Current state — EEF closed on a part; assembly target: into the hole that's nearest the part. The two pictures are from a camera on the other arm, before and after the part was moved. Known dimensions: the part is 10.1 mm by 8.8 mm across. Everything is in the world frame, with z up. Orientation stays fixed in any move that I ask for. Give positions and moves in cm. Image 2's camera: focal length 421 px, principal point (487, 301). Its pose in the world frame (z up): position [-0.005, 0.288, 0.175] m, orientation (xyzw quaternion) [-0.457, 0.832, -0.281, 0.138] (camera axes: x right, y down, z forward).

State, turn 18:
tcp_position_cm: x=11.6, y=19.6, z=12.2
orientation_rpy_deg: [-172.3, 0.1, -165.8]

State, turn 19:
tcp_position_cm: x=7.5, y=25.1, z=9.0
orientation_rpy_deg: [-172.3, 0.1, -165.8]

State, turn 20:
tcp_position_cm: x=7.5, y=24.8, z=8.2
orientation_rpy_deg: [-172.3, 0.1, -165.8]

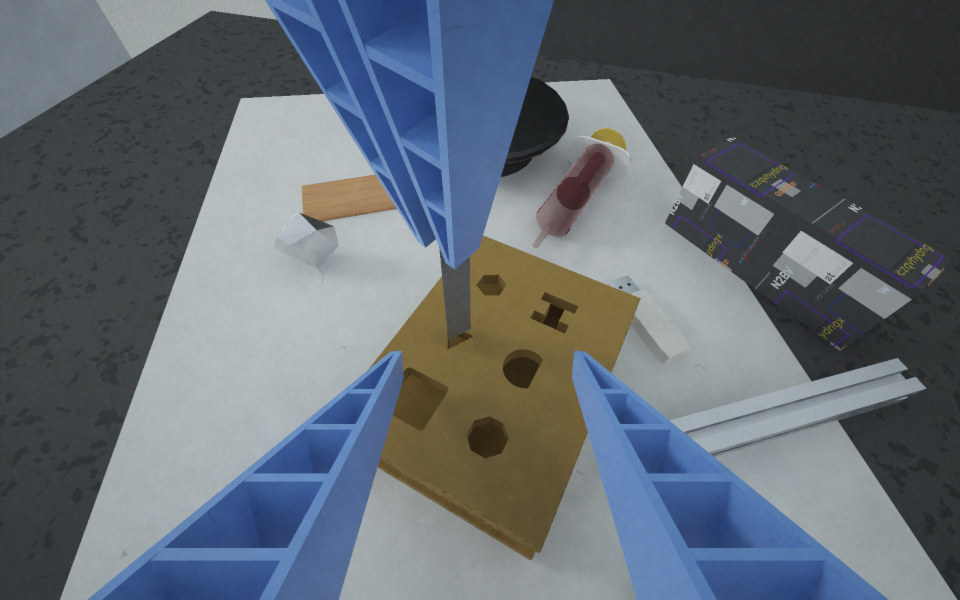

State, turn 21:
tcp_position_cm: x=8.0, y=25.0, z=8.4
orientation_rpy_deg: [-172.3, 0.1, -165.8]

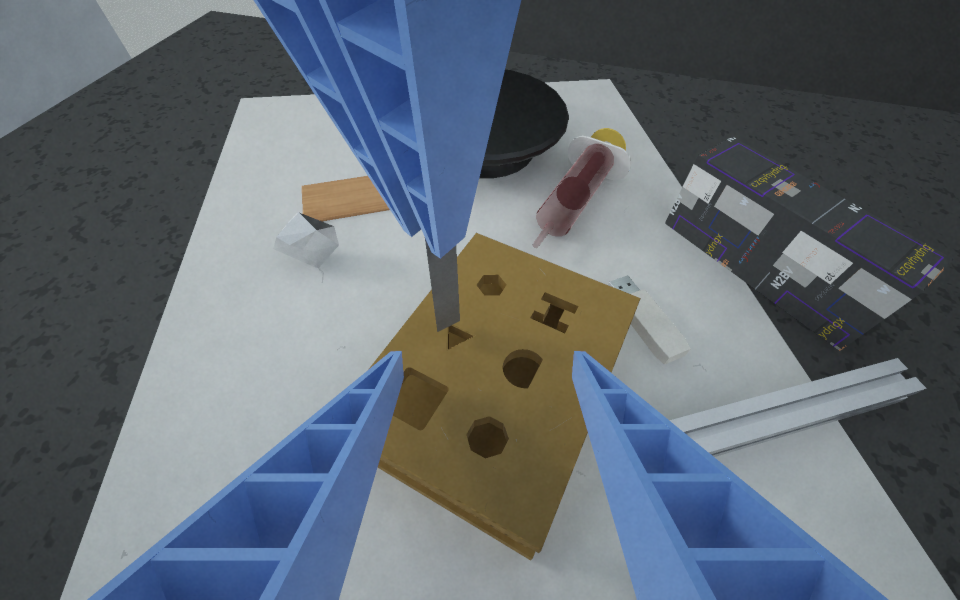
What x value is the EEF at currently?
8.0 cm
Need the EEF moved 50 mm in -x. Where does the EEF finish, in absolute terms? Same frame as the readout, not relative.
x=3.0, y=25.0, z=8.4
